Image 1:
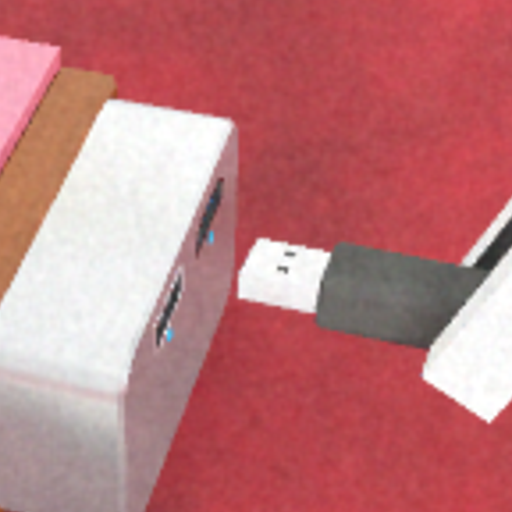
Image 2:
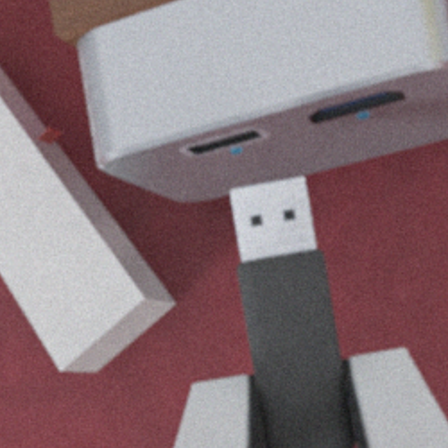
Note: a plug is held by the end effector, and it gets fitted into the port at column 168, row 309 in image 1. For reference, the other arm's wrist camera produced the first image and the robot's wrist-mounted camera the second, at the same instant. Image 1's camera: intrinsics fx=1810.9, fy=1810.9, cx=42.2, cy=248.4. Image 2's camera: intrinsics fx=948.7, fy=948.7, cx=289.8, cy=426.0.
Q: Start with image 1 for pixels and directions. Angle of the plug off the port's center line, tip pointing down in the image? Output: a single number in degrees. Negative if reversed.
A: 0.0
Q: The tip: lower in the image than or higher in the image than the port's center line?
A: higher
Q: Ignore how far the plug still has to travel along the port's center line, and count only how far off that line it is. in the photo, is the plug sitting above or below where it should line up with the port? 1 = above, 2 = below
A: 1
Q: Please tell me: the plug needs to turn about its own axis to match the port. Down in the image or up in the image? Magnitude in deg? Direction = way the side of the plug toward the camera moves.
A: 16.4° down
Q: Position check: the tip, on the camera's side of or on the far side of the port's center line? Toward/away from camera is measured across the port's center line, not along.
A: far side
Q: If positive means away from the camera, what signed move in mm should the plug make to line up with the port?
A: -2 mm
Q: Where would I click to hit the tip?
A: (247, 267)
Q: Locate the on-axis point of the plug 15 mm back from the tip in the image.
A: (346, 287)
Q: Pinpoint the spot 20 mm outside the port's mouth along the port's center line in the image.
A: (298, 337)
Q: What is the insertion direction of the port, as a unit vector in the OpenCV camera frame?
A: [-0.94, -0.19, 0.28]
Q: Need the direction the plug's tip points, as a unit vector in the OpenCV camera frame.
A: [-0.94, -0.19, 0.28]
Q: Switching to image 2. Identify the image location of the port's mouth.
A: (224, 142)
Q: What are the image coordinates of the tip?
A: (267, 185)
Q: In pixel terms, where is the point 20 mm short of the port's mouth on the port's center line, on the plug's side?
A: (243, 260)
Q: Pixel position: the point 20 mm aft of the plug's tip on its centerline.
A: (288, 308)
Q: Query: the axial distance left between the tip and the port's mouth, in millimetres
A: 10
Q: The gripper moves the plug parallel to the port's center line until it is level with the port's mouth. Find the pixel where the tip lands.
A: (257, 124)
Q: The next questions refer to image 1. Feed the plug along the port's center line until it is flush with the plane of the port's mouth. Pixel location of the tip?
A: (183, 254)
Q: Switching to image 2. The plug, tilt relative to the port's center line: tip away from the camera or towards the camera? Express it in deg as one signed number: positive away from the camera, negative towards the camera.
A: 0.0
